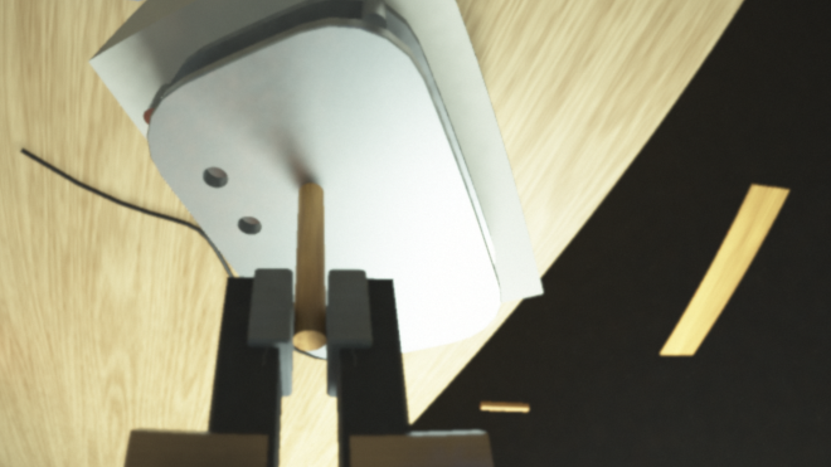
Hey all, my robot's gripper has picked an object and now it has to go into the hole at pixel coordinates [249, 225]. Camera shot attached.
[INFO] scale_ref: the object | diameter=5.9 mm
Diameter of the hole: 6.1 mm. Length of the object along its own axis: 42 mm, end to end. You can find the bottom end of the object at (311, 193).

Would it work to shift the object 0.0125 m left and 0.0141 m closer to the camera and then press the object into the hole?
Not yet. That move goes the wrong way. Tilt the object's tail end 5° left, pivoting on its tip. Shift the object 0.0125 m left and 0.0141 m farther from the camera. Then push it straight in.
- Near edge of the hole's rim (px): (251, 216)
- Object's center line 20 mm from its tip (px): (310, 255)
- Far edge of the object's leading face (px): (308, 203)
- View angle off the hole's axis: 43°
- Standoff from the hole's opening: 0.0004 m
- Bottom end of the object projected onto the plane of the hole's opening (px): (311, 192)
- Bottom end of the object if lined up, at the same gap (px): (249, 226)
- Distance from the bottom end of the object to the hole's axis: 0.0189 m
